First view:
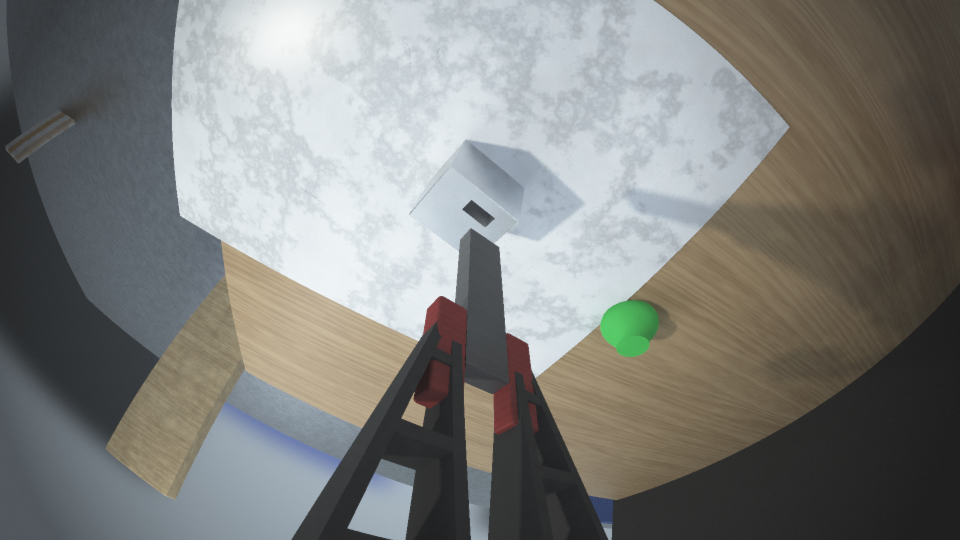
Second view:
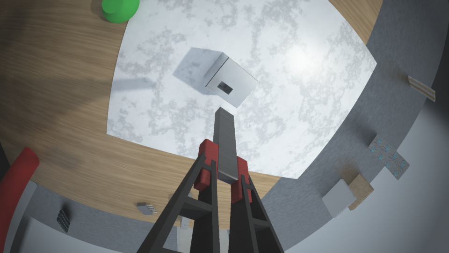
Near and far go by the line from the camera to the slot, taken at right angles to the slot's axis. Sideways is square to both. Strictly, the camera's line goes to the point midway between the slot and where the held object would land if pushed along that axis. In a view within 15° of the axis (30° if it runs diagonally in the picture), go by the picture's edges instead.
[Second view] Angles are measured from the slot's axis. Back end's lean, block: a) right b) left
b
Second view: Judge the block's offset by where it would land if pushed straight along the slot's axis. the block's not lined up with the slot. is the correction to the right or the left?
to the right
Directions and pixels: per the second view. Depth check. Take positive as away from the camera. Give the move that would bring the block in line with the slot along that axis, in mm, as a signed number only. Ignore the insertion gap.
-6.6
